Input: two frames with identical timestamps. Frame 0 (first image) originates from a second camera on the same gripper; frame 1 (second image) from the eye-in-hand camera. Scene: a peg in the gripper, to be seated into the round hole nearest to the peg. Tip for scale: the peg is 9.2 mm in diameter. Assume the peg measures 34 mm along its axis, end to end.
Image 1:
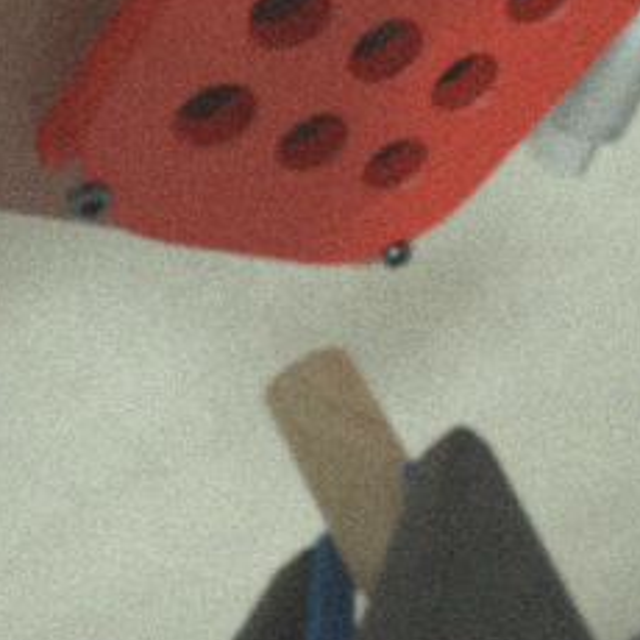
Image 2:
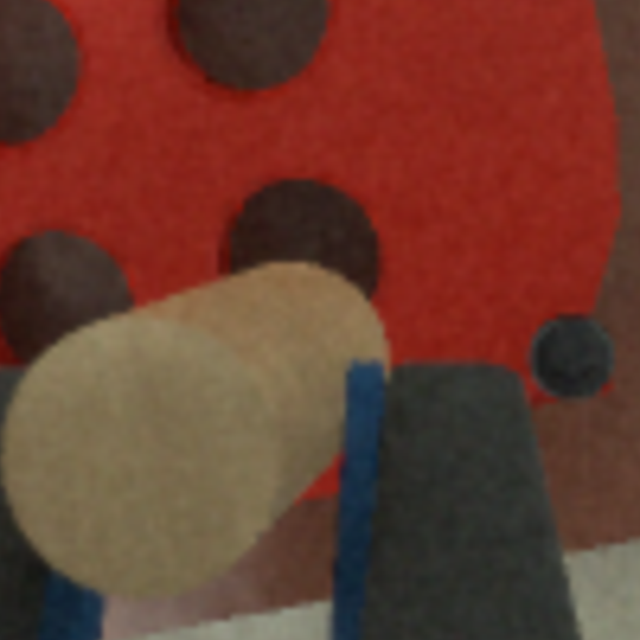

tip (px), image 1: (308, 379)
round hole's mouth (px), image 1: (218, 120)
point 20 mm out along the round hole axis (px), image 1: (282, 246)
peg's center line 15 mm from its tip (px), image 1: (384, 519)
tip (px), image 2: (289, 361)
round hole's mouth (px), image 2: (298, 261)
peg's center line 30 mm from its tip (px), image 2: (161, 444)
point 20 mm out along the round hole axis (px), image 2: (259, 296)
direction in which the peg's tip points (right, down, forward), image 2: [0.07, -0.14, 0.99]
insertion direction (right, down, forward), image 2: [0.03, -0.18, 0.98]
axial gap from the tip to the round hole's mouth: 35 mm
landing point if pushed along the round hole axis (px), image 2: (349, 285)
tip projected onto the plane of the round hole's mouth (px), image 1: (192, 133)
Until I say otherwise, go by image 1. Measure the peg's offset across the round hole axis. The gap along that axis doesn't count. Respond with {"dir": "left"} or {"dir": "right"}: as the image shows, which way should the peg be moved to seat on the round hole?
{"dir": "right"}
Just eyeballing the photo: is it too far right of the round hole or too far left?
It's too far left.
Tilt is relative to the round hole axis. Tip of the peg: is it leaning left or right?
Left.
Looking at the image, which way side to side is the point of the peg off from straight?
Left
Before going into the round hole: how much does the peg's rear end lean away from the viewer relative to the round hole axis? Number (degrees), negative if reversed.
1
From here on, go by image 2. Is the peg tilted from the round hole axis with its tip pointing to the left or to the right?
right
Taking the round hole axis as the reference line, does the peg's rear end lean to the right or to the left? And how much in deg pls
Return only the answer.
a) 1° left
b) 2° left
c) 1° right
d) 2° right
b
